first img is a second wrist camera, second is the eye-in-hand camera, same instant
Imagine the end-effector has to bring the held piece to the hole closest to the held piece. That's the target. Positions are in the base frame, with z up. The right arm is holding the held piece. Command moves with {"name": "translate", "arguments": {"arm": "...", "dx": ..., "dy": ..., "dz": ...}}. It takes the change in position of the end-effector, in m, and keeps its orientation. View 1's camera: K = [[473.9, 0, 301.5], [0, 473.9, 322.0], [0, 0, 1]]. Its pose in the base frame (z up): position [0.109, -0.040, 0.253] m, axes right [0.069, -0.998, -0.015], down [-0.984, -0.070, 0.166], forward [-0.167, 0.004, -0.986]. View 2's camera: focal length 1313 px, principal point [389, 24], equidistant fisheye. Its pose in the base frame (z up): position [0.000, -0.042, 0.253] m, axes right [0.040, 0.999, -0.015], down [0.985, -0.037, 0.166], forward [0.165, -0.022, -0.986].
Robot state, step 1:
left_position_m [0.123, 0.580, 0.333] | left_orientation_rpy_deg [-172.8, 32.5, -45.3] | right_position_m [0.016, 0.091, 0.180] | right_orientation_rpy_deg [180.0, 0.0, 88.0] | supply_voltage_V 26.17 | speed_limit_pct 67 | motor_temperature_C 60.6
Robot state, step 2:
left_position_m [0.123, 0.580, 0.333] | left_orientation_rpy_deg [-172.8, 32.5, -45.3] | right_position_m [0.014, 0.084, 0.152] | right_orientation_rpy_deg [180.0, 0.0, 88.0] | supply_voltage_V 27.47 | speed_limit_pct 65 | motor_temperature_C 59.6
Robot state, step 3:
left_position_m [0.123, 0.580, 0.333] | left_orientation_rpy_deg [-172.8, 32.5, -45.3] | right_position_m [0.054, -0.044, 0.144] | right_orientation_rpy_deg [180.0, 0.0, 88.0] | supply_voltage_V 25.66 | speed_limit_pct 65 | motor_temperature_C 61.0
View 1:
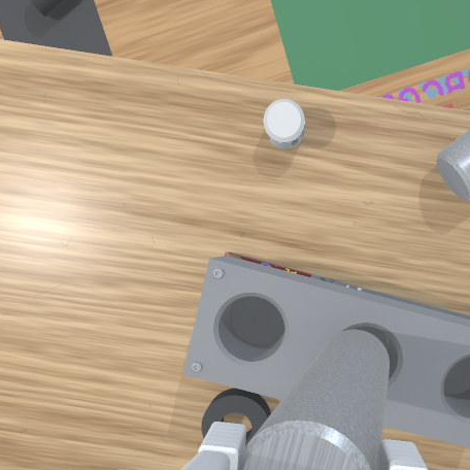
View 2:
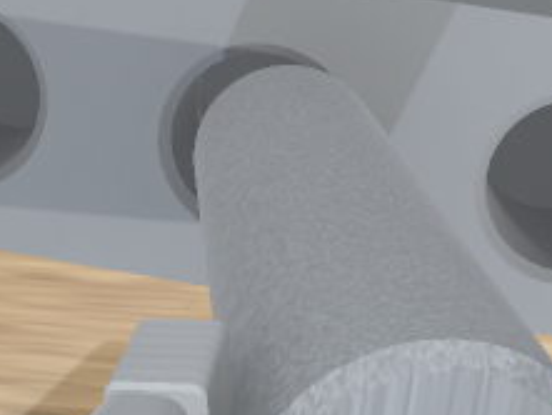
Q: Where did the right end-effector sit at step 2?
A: [0.014, 0.084, 0.152]

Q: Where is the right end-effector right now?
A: [0.054, -0.044, 0.144]
